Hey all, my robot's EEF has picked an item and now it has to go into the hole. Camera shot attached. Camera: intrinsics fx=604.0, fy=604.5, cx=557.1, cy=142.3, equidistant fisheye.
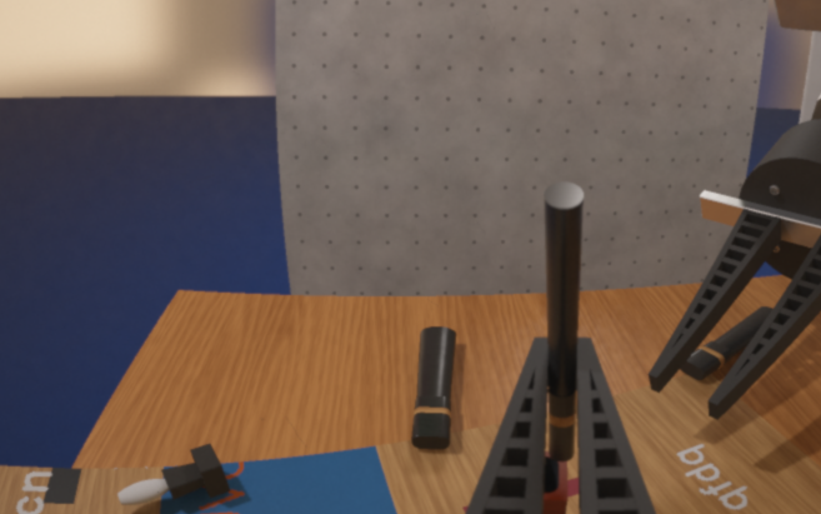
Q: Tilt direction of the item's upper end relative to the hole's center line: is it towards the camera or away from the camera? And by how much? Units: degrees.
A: Towards, 1°
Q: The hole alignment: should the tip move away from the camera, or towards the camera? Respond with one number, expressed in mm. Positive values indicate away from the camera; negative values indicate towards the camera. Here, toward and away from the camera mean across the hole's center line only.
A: -3.8
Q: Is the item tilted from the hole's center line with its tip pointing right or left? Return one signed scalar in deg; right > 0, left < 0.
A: 4
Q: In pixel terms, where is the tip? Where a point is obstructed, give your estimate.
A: (561, 445)
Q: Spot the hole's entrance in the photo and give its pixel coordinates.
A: (545, 474)
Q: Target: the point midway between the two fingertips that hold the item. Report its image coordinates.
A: (562, 351)
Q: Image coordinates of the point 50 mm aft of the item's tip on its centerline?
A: (563, 299)
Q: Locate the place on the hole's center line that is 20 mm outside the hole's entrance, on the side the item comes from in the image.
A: (549, 425)
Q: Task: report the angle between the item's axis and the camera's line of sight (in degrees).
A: 46°
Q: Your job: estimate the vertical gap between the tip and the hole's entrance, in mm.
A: 9.4 mm
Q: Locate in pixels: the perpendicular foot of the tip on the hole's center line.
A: (547, 452)
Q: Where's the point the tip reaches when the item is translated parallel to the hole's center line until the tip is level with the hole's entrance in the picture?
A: (559, 466)
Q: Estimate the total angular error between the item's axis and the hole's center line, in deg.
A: 4°
